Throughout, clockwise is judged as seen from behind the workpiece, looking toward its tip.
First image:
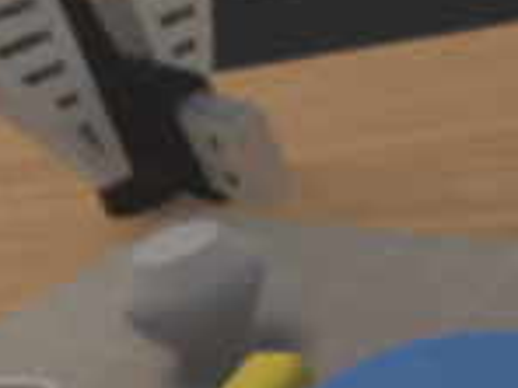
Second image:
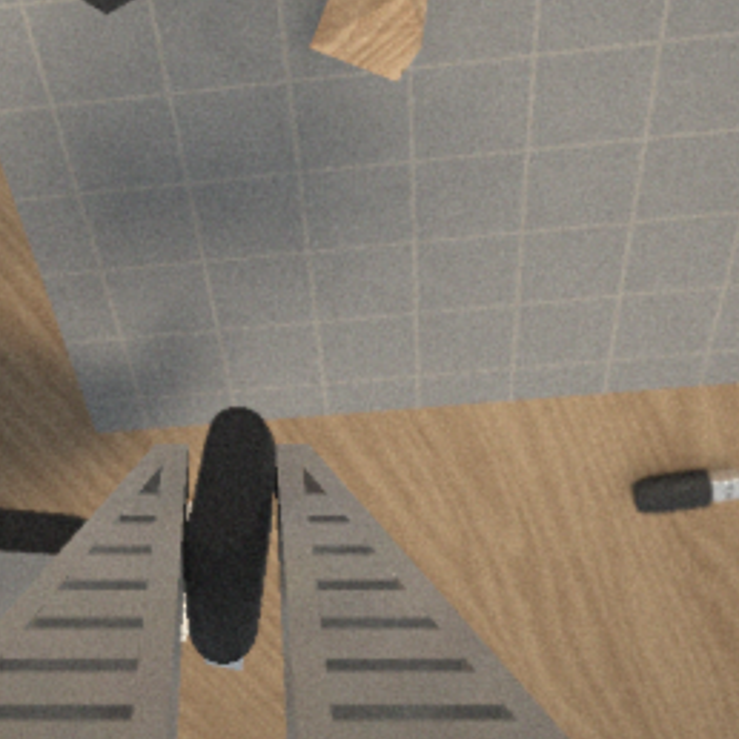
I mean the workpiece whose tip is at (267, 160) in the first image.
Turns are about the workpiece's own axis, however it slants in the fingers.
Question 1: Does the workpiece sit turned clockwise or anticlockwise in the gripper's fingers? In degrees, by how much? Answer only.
Clockwise, 10°

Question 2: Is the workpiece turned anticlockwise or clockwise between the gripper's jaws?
Clockwise
